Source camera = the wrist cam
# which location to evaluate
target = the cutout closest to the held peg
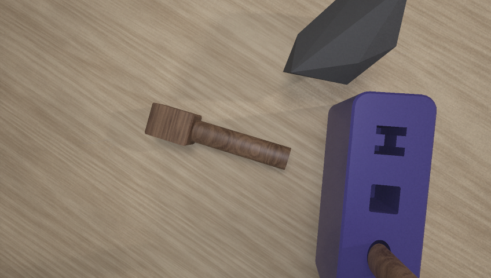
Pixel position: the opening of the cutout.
(379, 256)

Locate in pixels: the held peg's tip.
(379, 260)

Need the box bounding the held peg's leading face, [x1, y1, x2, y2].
[367, 243, 390, 276]

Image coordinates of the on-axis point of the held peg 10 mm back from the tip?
(389, 271)

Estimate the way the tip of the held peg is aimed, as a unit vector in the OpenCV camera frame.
[0.06, -0.03, 1.00]

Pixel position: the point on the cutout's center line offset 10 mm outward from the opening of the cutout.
(388, 267)

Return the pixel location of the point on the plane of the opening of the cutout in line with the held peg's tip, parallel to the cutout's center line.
(377, 258)

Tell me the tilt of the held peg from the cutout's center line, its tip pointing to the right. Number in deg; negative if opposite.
-3

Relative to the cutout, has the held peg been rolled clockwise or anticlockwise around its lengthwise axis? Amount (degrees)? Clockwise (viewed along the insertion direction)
anticlockwise, 6°

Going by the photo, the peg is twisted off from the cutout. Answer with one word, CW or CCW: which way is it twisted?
CCW

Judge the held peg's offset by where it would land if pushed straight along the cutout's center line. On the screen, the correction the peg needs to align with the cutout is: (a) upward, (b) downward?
(a) upward

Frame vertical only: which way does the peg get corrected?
Toward the top
